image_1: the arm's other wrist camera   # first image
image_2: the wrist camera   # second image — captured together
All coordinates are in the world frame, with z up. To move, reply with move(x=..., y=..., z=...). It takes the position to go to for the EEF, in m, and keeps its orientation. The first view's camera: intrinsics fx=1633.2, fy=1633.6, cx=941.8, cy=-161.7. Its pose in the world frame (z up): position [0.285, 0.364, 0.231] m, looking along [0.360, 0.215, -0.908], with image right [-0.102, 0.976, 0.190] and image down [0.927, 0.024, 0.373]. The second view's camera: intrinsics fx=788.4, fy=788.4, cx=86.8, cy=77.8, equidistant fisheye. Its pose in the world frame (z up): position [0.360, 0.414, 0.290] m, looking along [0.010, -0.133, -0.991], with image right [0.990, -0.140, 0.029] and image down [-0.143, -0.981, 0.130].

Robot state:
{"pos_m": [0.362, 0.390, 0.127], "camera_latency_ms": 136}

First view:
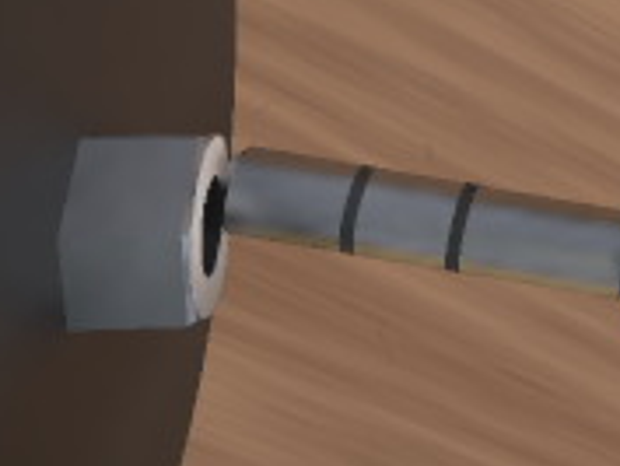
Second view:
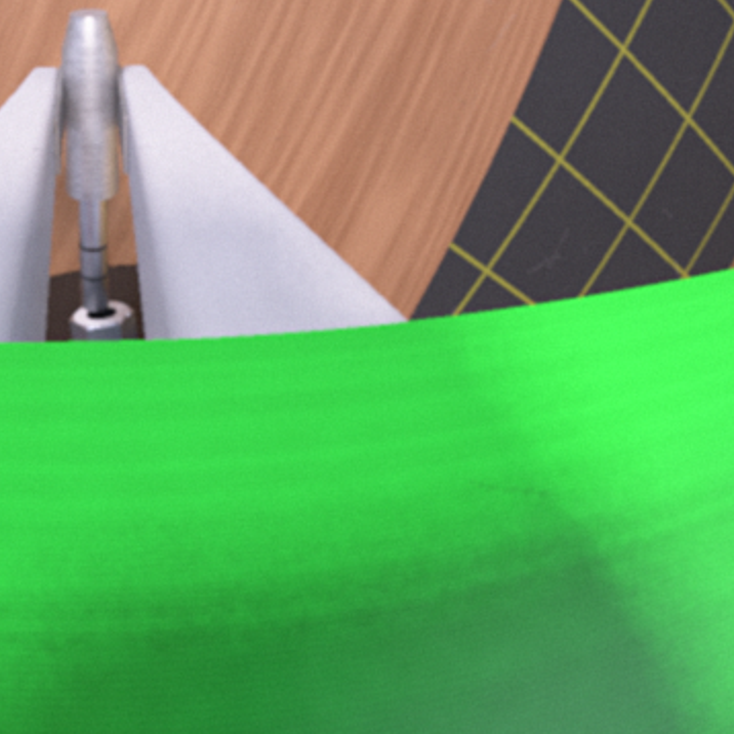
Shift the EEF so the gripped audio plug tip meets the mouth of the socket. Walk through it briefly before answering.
Now at [0.362, 0.390, 0.127]
Move by [0.001, -0.001, 0.003]
x: 0.362 + 0.001 = 0.363
y: 0.390 - 0.001 = 0.389
z: 0.127 + 0.003 = 0.130
Answer: move(x=0.363, y=0.389, z=0.130)
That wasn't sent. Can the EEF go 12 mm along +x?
move(x=0.374, y=0.390, z=0.127)
